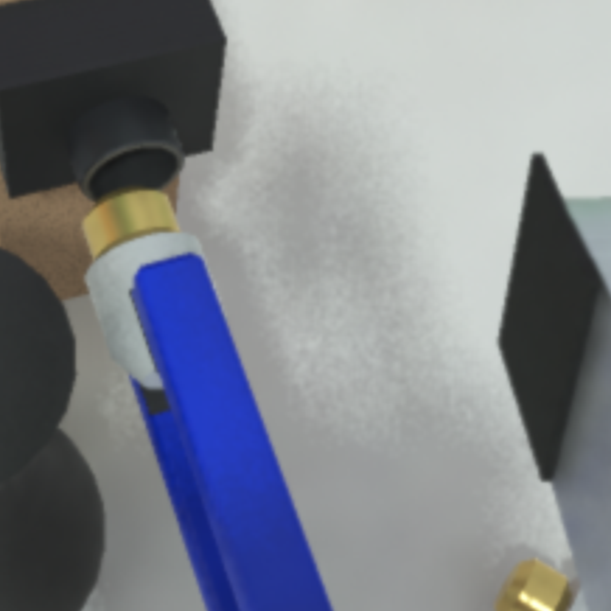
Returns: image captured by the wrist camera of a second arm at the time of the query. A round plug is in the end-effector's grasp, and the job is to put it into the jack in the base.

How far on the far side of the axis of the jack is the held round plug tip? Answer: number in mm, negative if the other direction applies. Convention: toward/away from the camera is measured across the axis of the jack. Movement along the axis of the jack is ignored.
8.1

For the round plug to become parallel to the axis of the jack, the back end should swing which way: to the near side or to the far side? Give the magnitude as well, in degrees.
near side, 4°

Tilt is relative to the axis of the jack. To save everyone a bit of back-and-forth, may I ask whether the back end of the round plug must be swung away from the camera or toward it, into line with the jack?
Toward
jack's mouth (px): [133, 174]
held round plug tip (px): [122, 202]
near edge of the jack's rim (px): [125, 151]
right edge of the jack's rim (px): [177, 159]
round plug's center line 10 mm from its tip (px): [136, 245]
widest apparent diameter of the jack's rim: 93 px
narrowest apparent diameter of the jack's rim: 48 px
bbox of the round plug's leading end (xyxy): [92, 186, 151, 219]
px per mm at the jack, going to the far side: 2.6
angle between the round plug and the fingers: 0°
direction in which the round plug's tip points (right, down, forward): [-0.31, -0.88, 0.37]

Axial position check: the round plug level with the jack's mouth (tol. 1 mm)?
yes
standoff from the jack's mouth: 0.6 mm
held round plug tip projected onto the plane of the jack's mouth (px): [121, 200]
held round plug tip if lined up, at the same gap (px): [134, 177]
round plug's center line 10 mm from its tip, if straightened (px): [136, 243]
